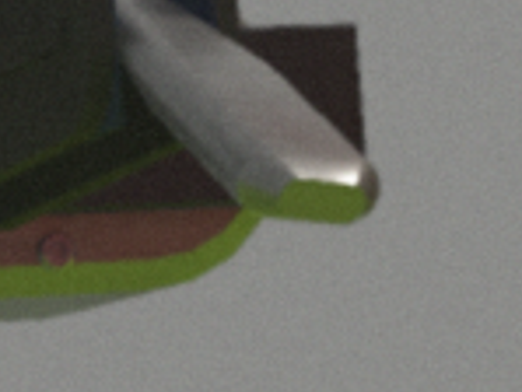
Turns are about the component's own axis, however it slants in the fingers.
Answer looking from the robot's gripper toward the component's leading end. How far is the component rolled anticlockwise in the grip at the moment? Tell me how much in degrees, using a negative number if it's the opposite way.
8
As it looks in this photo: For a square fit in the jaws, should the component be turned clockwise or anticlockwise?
Anticlockwise
